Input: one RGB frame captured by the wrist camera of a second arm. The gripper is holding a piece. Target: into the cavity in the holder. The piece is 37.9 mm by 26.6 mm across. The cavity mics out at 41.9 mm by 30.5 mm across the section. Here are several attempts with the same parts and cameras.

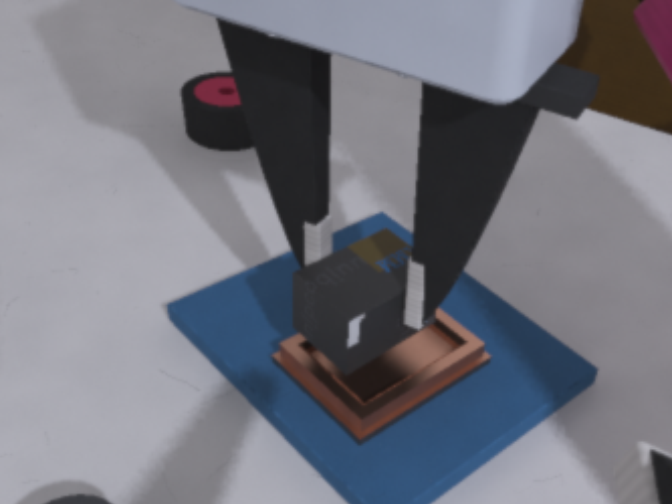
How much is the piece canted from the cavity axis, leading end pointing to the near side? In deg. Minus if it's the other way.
-2
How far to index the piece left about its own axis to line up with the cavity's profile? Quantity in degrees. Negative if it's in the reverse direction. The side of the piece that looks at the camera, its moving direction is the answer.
+2

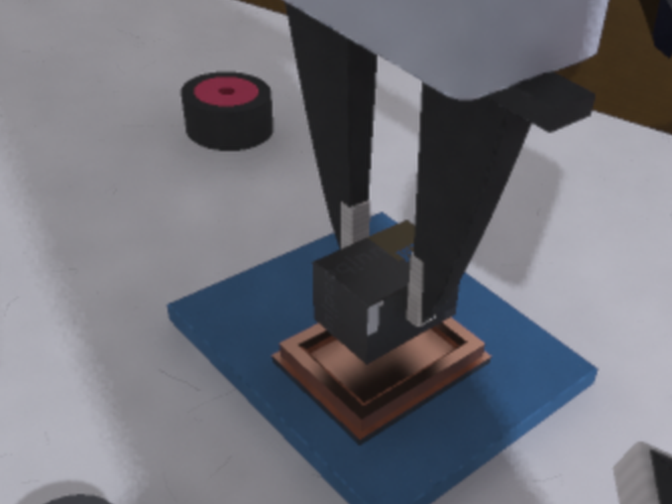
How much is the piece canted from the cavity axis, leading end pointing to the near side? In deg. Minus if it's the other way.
0
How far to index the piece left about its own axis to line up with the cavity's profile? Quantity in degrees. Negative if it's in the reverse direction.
0

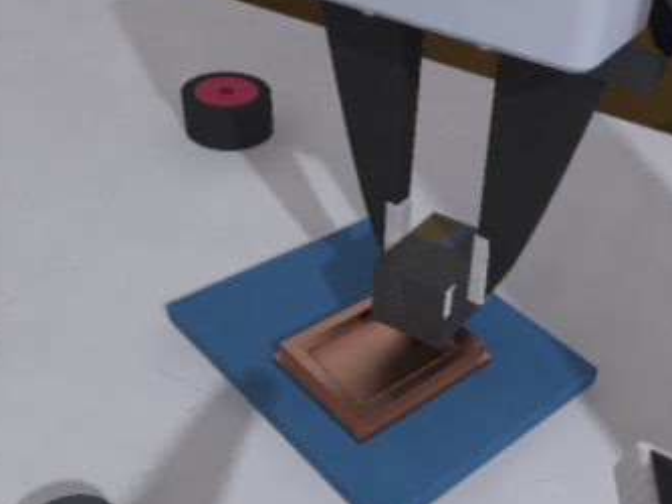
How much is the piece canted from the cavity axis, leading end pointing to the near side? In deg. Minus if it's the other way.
+3
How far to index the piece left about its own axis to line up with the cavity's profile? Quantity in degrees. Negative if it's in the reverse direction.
+17

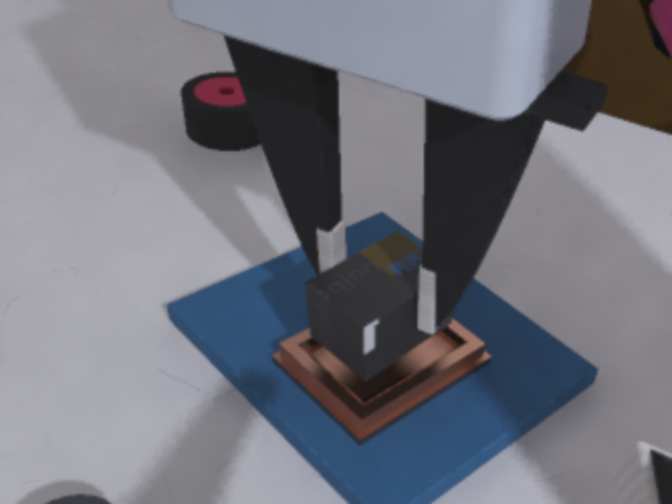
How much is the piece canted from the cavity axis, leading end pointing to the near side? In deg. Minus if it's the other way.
-2
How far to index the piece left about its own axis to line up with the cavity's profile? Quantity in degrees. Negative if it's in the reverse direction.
+2

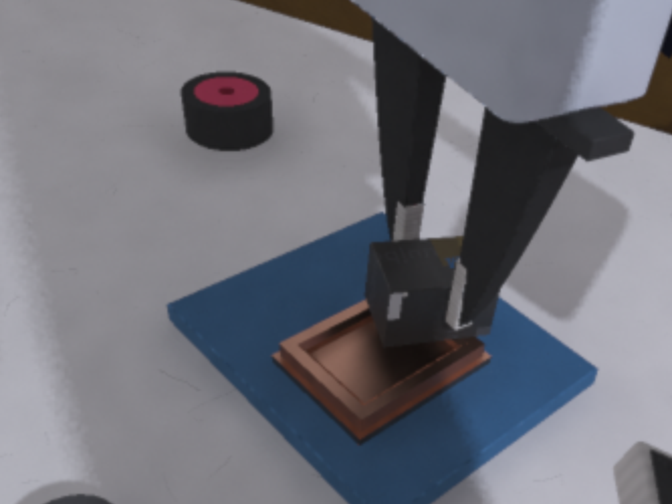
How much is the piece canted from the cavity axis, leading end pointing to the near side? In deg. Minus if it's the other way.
0
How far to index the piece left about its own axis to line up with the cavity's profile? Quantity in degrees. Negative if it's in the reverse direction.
-25
